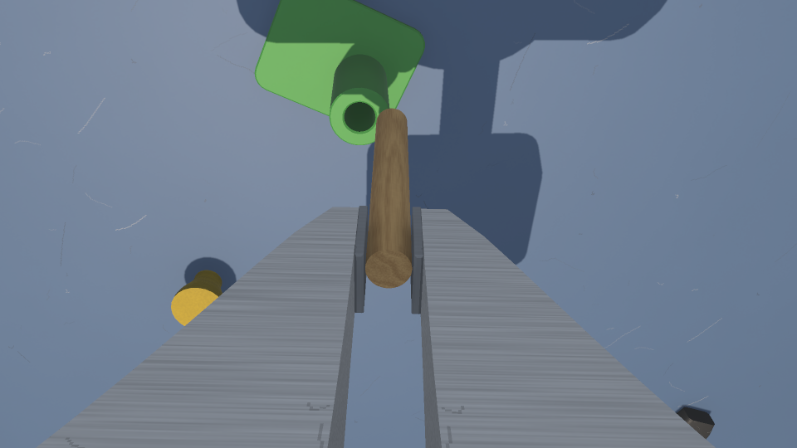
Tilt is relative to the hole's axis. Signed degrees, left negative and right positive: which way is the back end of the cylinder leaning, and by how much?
-3°

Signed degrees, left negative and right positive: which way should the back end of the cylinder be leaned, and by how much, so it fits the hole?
+3°

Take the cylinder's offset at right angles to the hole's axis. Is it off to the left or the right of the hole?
right

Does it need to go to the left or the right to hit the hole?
left

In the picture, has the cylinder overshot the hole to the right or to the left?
It has overshot to the right.
